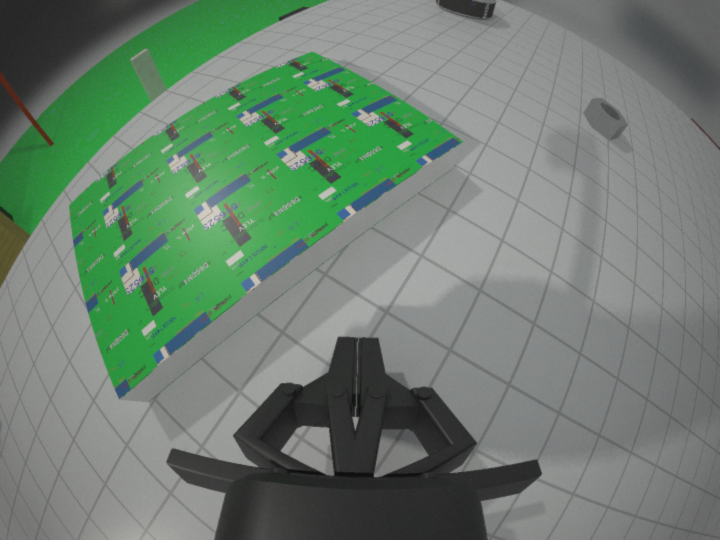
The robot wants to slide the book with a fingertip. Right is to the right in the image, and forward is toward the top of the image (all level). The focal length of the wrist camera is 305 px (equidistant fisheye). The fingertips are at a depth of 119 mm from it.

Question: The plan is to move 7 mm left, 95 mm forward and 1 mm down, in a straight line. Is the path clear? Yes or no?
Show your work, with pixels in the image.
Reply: Path of the gripper's tip: [357, 350] to [344, 168]
Height above the table: 11 mm to 10 mm
After 45 mm, a finger hits the book at [333, 236].
Answer: No
